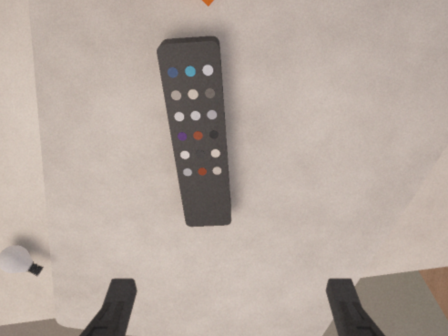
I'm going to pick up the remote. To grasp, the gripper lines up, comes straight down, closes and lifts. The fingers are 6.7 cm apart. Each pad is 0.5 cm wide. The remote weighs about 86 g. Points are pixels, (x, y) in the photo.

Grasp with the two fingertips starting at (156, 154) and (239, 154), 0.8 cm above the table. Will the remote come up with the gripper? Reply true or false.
true
